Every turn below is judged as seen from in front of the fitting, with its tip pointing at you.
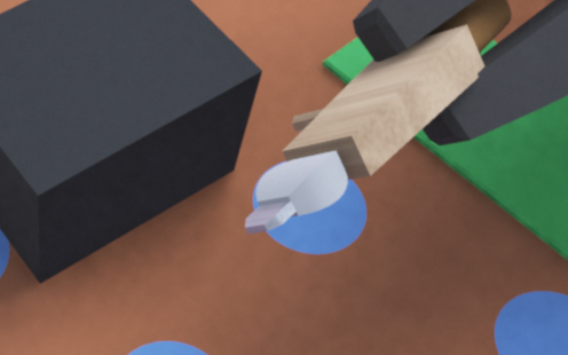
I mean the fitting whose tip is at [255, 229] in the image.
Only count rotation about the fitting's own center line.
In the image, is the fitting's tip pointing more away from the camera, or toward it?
toward

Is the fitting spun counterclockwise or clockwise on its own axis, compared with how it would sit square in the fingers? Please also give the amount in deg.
clockwise, 12°

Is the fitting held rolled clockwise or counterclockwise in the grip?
clockwise
